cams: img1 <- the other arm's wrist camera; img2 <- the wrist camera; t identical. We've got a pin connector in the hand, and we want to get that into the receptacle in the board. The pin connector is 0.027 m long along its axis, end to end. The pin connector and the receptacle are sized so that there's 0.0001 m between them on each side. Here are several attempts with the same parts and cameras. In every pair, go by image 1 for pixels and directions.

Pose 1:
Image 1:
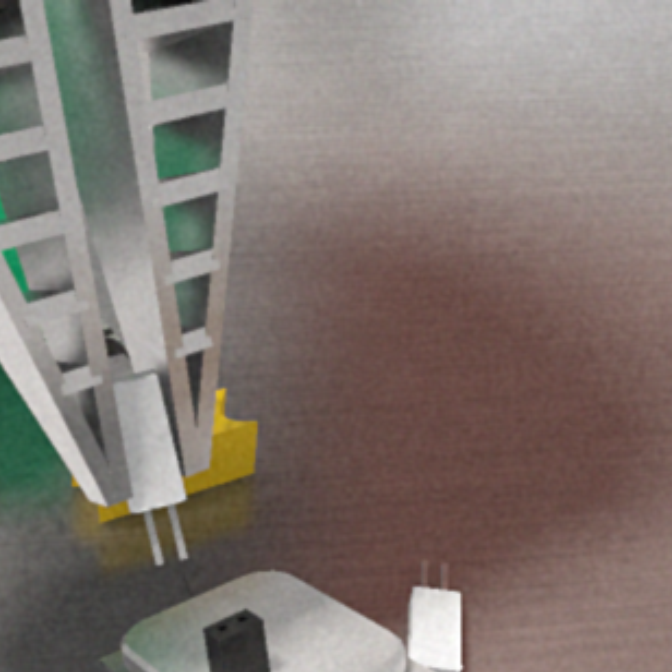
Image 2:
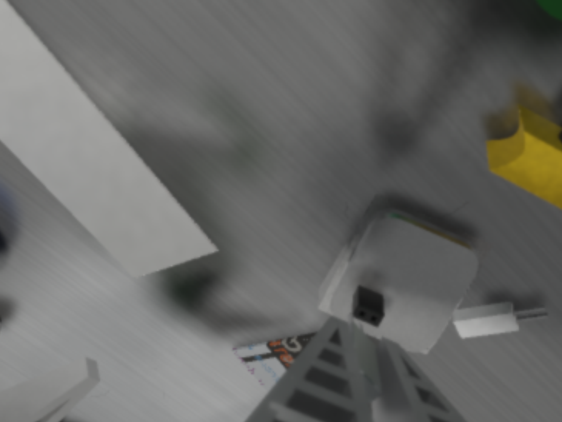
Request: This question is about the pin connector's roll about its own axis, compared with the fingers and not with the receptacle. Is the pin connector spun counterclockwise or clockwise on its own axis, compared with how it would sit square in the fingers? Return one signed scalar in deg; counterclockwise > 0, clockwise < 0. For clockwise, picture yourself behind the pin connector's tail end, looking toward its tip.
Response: -25

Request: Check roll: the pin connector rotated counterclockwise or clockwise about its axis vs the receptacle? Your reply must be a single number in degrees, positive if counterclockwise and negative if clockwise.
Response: -25

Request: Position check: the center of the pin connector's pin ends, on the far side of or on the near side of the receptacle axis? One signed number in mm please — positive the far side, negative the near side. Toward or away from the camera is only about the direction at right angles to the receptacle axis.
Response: 1.3

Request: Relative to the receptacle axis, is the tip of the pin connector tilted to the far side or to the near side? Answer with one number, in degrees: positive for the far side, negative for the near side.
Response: -8

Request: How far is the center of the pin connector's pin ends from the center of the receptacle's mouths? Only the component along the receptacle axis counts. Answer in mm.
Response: 11.0 mm

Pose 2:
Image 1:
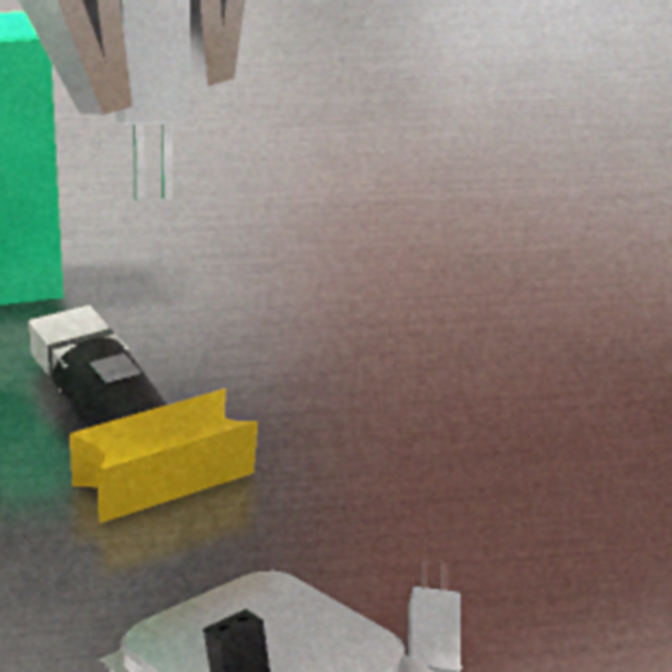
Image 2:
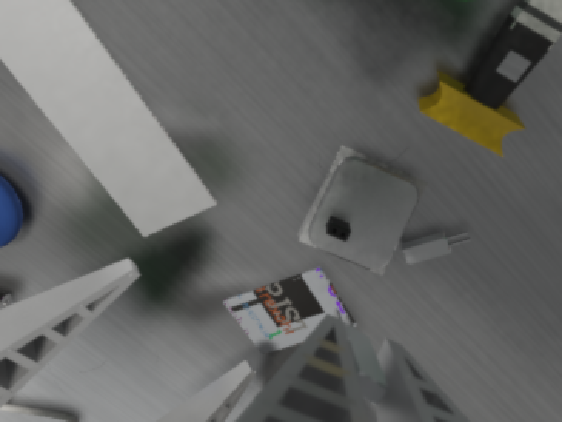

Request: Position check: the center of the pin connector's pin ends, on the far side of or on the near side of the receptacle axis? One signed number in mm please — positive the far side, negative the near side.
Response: -1.6

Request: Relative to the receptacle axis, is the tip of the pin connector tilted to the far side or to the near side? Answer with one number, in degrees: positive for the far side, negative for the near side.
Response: -4

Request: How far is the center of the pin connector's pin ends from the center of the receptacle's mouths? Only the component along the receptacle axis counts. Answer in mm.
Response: 62.3 mm

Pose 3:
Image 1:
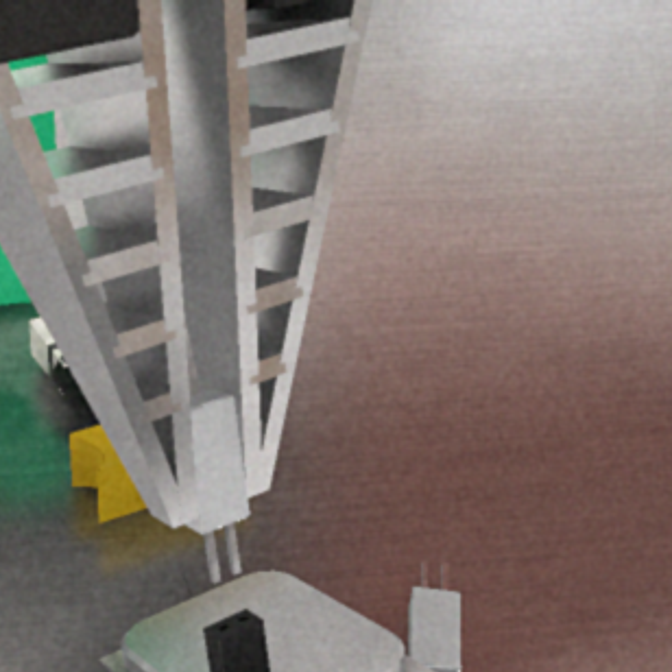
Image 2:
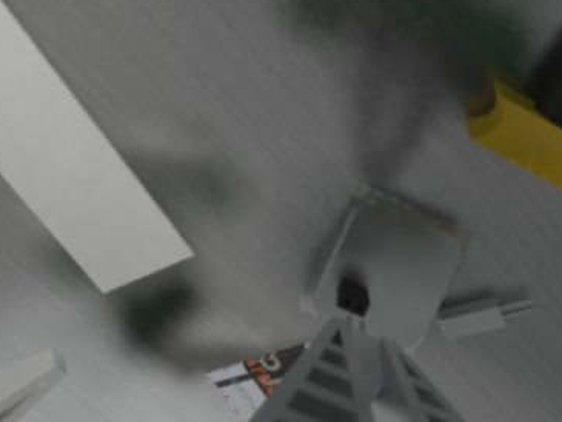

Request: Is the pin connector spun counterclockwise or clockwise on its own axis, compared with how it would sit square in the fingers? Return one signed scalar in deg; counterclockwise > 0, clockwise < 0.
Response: 0

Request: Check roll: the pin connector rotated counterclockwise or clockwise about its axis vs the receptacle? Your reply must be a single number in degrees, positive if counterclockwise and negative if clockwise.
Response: 0

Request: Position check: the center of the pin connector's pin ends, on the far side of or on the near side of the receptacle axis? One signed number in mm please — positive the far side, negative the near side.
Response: 0.0

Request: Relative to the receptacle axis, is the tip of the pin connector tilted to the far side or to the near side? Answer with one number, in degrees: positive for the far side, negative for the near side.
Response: 0

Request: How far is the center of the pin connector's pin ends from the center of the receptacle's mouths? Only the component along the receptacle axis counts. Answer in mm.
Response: 7.8 mm

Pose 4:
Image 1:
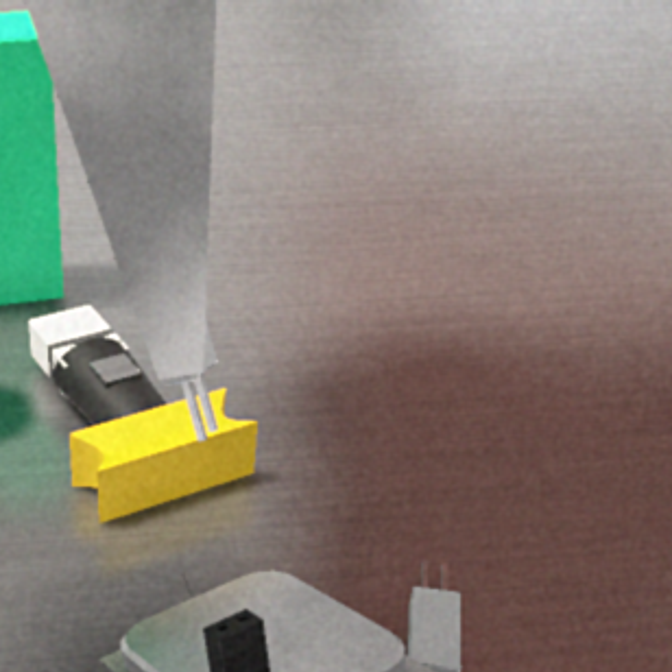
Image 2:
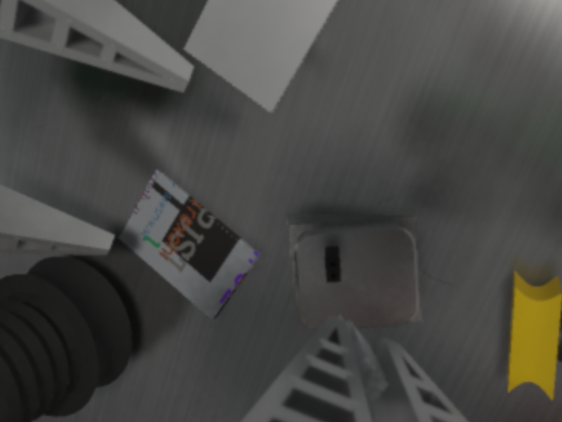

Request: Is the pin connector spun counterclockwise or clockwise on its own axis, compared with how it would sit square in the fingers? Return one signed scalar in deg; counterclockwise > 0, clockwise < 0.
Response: -29

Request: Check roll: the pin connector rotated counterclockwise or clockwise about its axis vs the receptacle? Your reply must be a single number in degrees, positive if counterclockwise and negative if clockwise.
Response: 32

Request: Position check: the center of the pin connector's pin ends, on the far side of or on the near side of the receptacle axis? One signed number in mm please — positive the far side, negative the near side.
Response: 3.3

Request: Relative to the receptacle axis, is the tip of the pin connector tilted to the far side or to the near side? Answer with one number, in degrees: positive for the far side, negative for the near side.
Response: -6

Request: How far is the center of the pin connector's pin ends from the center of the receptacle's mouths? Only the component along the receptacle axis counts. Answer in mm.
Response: 28.5 mm

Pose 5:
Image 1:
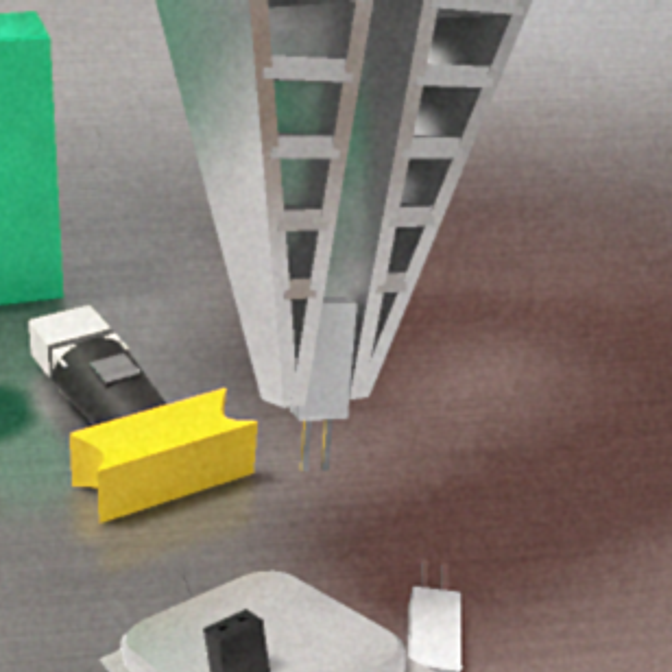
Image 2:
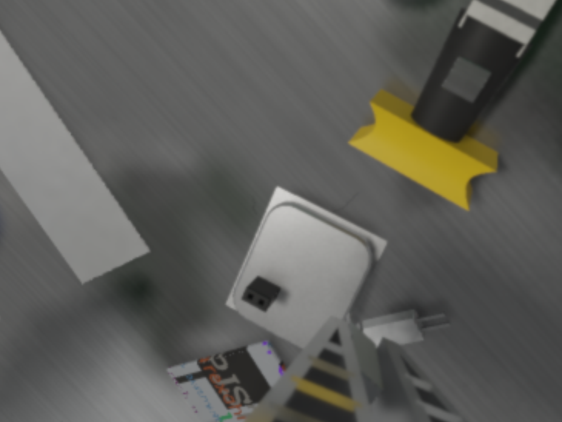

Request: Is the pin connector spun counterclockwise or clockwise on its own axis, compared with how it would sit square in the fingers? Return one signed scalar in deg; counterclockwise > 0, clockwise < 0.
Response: -20

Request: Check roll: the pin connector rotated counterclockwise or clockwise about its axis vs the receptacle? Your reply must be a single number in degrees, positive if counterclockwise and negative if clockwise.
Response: -19

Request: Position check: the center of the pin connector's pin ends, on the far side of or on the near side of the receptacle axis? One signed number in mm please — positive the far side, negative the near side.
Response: 25.4

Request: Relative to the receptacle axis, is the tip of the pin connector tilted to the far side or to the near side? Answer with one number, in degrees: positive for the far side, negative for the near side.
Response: -7

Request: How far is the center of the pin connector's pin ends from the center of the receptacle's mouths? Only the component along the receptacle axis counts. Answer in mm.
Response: 11.2 mm
